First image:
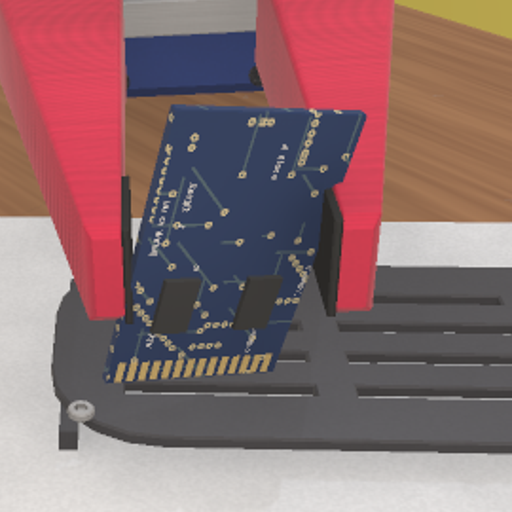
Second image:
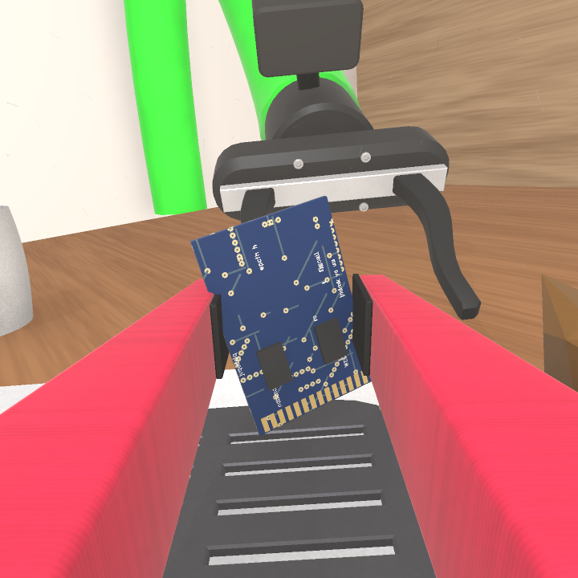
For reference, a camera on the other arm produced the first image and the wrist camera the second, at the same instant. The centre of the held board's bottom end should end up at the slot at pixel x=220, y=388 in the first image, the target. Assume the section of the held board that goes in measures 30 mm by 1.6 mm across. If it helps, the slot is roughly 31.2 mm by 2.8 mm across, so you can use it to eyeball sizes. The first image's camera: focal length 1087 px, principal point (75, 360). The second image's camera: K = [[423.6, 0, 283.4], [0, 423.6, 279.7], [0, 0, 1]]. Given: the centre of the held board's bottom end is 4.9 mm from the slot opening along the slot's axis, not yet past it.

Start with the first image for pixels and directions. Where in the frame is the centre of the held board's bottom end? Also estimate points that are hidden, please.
(189, 375)

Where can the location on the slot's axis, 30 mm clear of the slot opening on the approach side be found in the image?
(234, 226)

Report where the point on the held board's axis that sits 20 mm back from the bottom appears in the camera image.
(222, 270)

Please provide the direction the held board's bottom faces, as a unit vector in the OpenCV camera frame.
[-0.18, 0.79, 0.59]

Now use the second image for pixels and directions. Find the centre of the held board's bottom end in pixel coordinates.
(317, 406)

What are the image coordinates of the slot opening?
(296, 434)

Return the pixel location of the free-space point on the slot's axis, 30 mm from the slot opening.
(285, 314)

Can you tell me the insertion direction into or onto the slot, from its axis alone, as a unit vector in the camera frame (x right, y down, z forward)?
[0.09, 0.95, 0.31]

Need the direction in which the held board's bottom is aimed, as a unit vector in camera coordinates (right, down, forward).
[0.27, 0.92, 0.28]

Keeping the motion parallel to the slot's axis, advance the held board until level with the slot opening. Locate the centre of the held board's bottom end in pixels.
(318, 423)

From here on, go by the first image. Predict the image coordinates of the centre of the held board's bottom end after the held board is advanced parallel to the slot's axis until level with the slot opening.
(187, 399)

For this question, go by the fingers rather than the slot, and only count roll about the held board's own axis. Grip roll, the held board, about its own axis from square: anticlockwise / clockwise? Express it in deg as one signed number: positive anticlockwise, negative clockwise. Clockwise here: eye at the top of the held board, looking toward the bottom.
21

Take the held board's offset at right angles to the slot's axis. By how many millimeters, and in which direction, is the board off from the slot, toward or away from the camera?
3.8 mm toward the camera

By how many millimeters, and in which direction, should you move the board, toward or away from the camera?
3.8 mm away from the camera

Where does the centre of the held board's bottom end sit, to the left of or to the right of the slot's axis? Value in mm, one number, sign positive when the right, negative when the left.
-5.1

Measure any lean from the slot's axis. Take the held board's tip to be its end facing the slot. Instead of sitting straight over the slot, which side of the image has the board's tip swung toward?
Left

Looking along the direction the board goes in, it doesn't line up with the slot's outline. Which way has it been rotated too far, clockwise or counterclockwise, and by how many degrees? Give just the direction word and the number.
counterclockwise 22

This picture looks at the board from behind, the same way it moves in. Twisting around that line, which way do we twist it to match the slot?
Clockwise.
